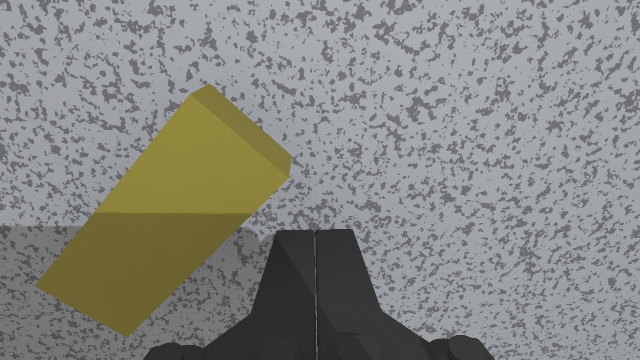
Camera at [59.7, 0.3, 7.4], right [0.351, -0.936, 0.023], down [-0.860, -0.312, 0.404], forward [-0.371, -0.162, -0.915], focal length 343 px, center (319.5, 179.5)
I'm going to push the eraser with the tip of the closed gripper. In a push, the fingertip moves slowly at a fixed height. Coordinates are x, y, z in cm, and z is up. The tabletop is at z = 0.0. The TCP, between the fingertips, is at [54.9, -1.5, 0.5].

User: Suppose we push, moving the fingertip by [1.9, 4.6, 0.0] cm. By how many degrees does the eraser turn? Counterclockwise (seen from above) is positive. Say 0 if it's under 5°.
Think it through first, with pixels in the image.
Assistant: The push goes from [315, 259] to [136, 125].
In the image, it goes mostly left.
The center of mass is at [165, 219].
The push's line passes above the center of mass.
Pushing left, above the center of mass, turns it counterclockwise.
Answer: 59

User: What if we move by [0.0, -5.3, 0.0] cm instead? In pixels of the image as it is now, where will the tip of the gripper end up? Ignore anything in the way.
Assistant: [499, 313]

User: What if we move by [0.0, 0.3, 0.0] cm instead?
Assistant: [303, 257]
